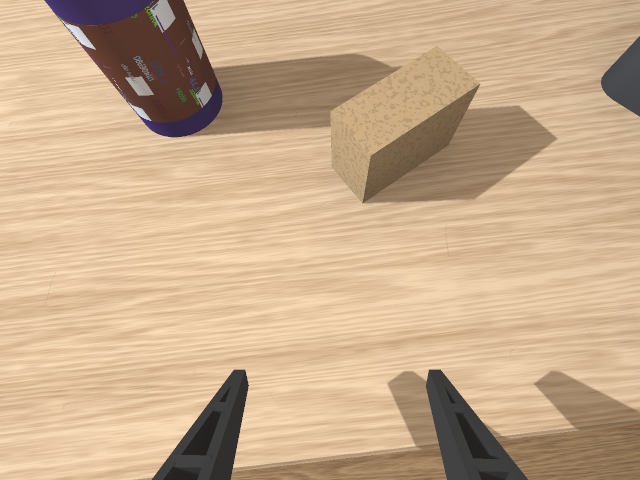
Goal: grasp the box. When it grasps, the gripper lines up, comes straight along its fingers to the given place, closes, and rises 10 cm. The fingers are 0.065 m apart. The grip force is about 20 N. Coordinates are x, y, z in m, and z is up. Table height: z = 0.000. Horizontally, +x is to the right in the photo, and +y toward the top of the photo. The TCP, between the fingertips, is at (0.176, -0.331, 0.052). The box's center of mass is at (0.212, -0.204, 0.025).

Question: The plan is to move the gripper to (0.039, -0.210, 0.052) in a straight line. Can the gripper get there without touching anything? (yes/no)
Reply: yes
